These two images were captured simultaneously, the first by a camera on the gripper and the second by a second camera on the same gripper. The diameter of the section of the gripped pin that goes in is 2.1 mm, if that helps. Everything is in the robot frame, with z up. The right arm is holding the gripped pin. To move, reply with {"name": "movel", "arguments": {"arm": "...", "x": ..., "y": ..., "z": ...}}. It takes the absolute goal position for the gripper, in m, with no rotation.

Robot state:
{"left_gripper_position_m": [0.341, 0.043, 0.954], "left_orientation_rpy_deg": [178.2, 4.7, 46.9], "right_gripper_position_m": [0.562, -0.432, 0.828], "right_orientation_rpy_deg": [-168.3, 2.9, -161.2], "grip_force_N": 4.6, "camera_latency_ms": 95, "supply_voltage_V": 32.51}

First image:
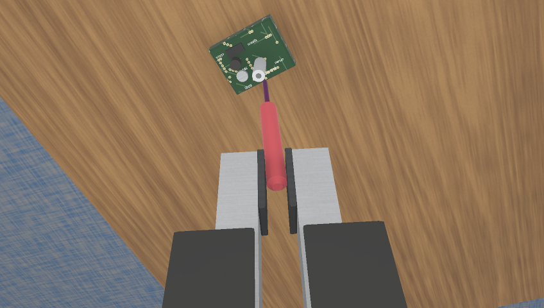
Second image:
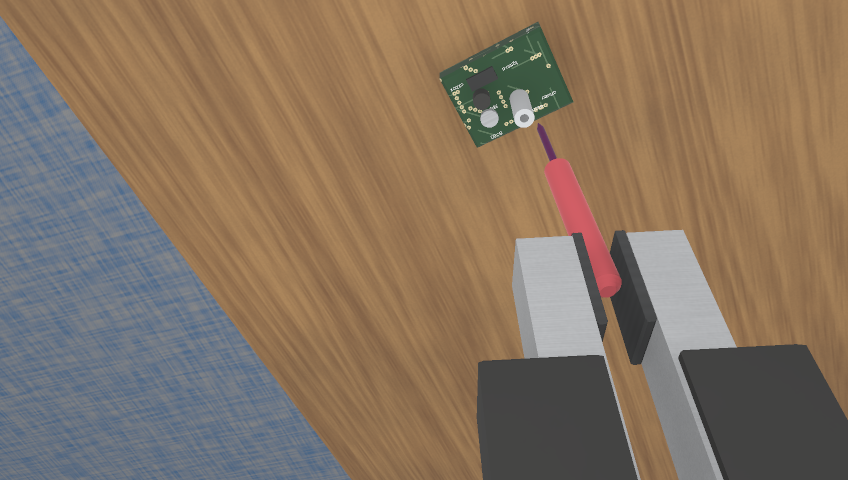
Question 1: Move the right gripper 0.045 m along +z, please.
{"name": "movel", "arguments": {"arm": "right", "x": 0.562, "y": -0.432, "z": 0.873}}

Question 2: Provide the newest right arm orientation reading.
[-168.3, 2.9, -161.2]
